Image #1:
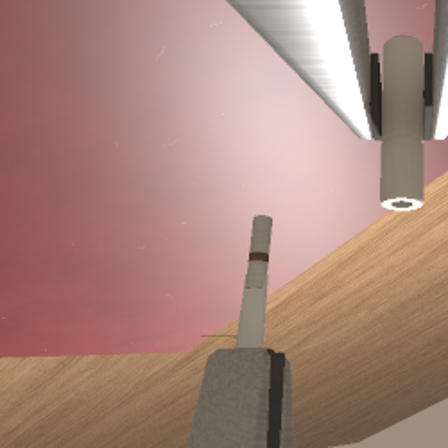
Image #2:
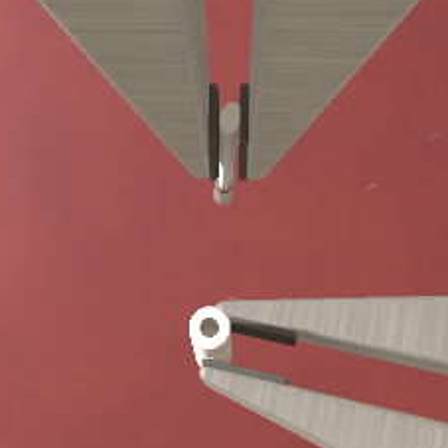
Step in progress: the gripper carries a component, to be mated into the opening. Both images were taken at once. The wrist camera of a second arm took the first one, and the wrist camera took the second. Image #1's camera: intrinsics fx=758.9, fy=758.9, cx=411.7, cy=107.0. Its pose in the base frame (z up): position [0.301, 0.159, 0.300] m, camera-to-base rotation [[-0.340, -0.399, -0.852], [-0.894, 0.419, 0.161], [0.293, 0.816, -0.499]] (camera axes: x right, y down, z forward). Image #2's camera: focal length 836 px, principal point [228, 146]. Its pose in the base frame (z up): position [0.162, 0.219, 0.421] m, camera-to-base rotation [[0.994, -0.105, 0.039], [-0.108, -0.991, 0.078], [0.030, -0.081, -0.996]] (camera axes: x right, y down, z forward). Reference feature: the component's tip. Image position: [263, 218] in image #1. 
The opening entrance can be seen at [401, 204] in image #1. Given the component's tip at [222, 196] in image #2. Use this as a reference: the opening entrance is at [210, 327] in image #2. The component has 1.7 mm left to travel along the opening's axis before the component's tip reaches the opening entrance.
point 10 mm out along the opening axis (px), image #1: [401, 252]
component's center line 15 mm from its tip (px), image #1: [255, 289]
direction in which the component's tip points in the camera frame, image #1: [0.01, -0.89, 0.46]
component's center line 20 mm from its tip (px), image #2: [225, 164]
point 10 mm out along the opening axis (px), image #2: [208, 318]
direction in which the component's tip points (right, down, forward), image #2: [-0.04, 0.39, 0.92]
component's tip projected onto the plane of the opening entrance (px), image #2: [222, 198]
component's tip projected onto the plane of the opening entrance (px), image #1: [263, 210]

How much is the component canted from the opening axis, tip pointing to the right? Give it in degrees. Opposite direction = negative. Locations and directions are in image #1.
1

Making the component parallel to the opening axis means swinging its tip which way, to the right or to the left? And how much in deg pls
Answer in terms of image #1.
1 deg left

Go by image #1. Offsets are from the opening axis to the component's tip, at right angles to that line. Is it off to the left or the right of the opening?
left

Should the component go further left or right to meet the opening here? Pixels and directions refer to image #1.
right

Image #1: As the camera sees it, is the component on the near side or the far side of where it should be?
the far side

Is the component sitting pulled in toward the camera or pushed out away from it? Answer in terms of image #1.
Pushed out away from the camera, 7.4 mm.

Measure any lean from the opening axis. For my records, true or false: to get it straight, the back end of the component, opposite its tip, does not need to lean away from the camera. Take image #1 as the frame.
False

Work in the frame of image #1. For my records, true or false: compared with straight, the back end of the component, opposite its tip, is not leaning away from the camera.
True
